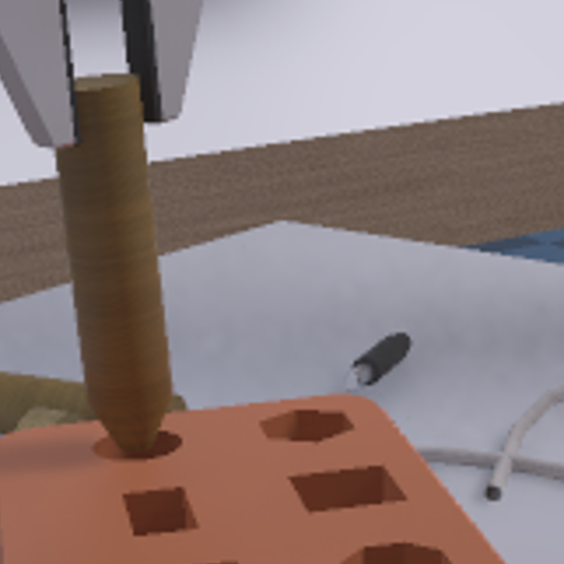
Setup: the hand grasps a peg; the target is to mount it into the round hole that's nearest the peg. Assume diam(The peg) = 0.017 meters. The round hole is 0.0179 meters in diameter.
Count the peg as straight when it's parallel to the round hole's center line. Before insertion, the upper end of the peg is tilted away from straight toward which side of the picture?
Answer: Left
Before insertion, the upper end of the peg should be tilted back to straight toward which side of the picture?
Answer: Right
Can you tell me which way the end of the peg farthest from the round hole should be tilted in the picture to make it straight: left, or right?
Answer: Right
